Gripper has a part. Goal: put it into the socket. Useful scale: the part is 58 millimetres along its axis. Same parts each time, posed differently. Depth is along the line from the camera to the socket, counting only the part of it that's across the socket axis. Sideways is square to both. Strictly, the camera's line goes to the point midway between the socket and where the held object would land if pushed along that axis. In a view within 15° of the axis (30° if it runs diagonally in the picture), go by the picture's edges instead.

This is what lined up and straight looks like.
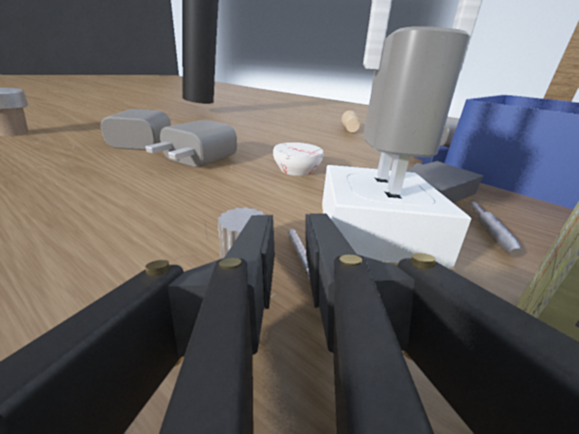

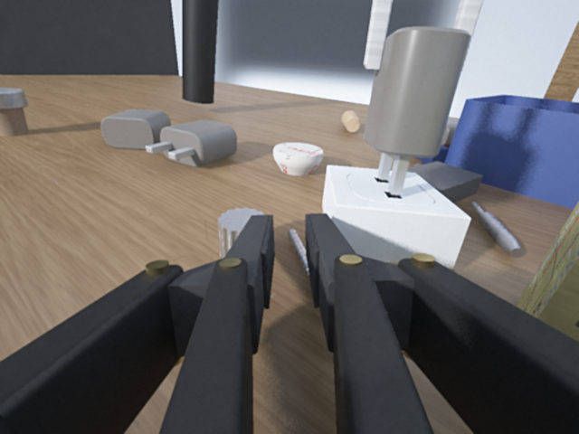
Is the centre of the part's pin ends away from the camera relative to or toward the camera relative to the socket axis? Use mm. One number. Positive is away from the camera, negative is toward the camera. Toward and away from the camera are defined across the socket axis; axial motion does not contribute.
-1

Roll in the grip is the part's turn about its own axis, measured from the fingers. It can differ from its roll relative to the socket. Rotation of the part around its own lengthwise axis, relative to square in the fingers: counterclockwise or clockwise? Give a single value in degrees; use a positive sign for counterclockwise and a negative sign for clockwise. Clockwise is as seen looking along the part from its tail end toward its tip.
0

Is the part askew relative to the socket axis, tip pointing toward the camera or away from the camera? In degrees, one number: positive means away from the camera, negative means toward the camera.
0

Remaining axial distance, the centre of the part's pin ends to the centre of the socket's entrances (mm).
1 mm

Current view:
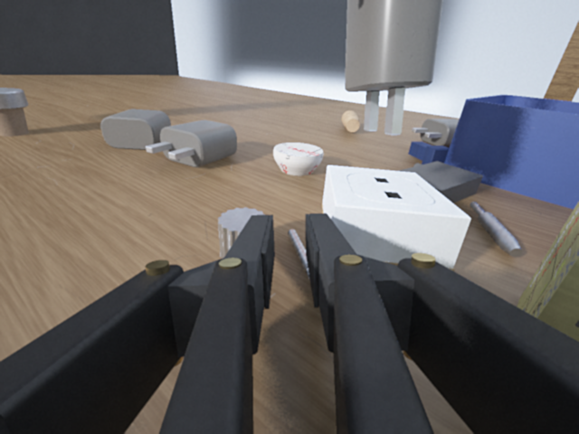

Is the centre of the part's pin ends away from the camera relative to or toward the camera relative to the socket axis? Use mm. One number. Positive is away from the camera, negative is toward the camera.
1

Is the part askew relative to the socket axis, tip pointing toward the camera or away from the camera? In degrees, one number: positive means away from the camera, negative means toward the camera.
-1

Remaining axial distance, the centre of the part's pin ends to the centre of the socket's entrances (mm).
24 mm

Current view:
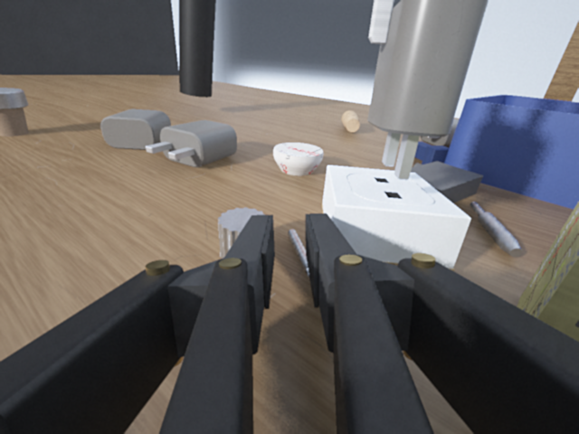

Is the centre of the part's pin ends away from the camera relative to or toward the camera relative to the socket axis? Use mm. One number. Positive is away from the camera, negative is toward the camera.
-6

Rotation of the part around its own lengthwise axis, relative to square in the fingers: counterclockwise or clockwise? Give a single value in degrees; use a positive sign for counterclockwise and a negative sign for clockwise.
0

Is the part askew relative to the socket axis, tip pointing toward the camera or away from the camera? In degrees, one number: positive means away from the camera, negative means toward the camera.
0

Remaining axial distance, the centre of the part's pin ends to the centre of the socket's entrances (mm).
9 mm

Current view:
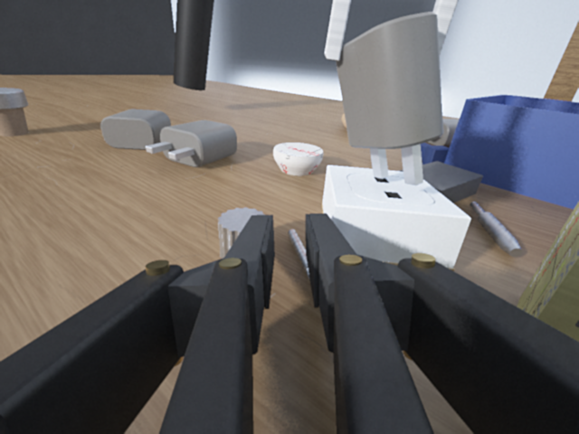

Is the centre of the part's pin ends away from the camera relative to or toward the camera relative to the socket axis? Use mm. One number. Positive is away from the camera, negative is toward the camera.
-1

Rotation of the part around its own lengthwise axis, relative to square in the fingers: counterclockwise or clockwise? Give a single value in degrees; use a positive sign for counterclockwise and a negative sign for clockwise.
24

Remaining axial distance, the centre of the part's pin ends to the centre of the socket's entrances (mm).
4 mm

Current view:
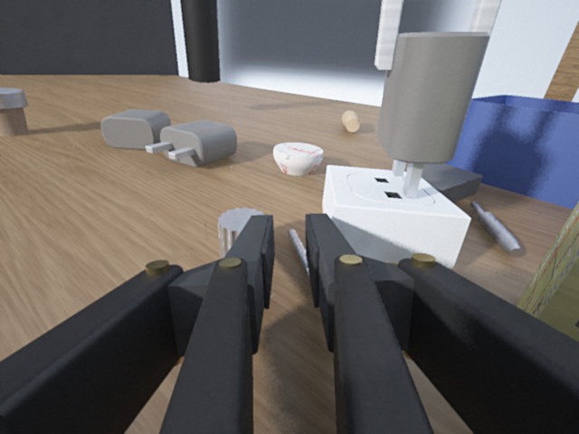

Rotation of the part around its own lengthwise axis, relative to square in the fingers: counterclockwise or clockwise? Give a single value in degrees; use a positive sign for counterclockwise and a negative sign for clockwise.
0

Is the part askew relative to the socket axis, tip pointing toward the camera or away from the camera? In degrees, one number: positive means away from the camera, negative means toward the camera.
9

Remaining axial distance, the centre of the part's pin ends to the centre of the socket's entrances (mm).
2 mm

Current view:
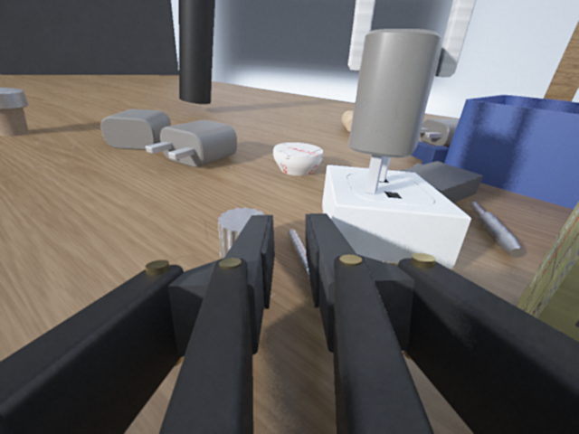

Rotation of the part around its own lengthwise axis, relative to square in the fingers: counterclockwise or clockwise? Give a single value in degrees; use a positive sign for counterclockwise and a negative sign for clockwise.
-23

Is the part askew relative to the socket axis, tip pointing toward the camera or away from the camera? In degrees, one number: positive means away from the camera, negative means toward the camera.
0

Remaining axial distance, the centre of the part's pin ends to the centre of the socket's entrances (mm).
0 mm

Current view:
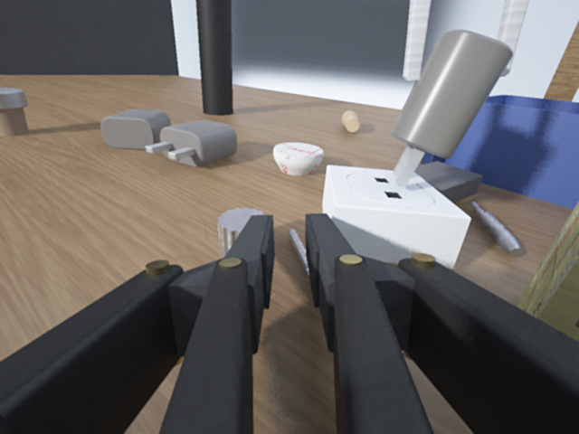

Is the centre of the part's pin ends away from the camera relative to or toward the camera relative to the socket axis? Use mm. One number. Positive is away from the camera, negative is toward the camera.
8

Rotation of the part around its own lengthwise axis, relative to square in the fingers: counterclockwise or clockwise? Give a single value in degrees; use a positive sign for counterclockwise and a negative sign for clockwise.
-12

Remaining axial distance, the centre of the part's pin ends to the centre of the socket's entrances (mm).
2 mm
